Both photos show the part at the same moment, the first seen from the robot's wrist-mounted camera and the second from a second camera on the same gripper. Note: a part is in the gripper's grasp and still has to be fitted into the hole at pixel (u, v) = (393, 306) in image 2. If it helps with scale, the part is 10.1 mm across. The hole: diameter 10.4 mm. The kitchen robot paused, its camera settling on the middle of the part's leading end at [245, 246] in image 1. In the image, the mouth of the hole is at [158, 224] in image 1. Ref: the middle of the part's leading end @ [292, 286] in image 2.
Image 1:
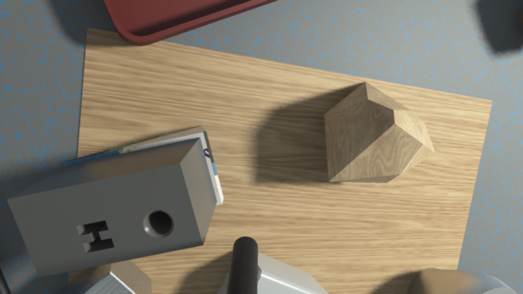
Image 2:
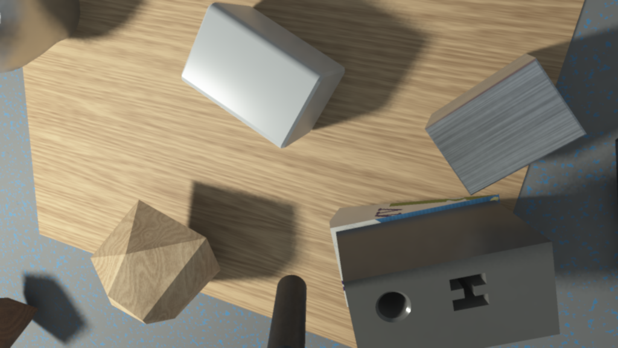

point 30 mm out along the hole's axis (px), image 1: [133, 265]
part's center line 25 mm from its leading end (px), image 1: [242, 283]
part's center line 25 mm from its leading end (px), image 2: [287, 329]
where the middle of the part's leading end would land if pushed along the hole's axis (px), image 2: [292, 283]
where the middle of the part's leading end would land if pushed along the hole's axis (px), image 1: [245, 243]
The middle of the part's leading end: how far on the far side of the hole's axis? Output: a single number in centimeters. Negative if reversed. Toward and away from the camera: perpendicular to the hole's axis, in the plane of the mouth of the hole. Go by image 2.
-1.37
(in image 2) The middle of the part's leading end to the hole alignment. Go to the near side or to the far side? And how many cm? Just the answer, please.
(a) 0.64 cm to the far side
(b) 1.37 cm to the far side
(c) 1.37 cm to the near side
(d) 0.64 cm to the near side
b
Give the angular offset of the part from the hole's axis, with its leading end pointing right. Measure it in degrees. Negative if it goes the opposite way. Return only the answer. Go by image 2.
0
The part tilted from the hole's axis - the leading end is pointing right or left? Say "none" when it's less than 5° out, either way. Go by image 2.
none
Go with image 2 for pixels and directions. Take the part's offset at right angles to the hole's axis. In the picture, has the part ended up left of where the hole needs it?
Yes
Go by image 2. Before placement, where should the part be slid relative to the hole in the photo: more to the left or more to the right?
It should be slid more to the right.
